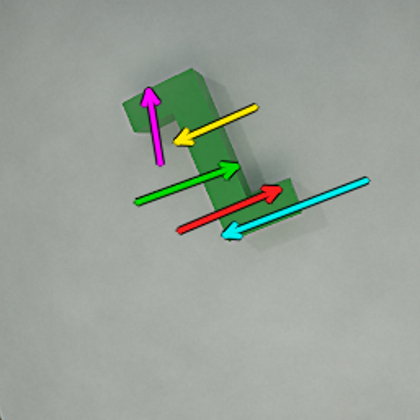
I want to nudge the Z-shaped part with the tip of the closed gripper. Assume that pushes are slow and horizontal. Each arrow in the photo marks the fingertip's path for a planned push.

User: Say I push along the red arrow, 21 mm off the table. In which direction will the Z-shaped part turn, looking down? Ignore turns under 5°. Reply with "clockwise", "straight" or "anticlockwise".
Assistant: anticlockwise
